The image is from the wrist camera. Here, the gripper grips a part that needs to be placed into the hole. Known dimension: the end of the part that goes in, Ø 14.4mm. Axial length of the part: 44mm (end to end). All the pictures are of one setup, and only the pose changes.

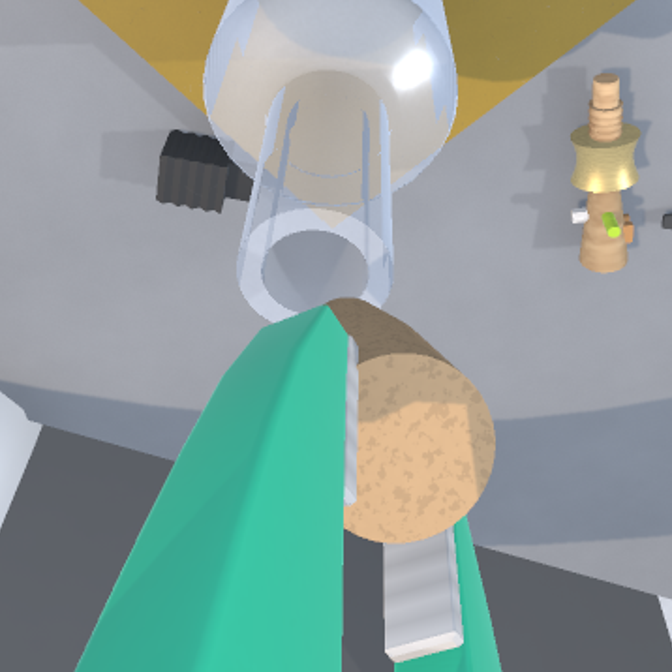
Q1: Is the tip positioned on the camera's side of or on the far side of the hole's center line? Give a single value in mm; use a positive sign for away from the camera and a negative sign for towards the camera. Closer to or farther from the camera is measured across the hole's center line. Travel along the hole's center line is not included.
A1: 1.0
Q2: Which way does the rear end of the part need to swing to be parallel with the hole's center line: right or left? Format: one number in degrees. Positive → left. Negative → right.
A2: 5
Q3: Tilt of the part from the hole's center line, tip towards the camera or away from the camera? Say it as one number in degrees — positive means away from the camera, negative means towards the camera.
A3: 31
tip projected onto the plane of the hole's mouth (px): [348, 281]
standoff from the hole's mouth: 12.1 mm

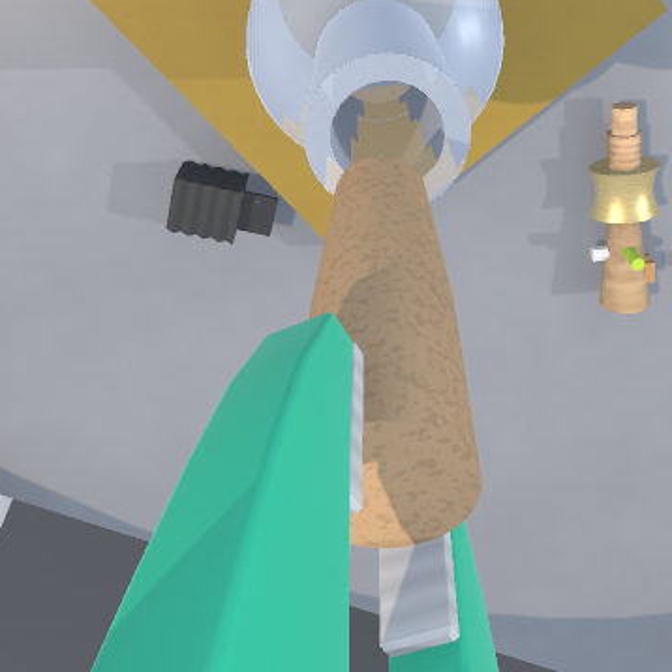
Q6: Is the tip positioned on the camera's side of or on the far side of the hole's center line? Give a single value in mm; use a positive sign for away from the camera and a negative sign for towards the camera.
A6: 3.9
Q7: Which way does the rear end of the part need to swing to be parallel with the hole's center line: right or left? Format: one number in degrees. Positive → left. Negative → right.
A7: -3
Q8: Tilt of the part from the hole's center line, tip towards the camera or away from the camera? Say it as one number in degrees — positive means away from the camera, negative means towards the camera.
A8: -10
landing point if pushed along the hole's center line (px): [377, 166]
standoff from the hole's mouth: 10.8 mm
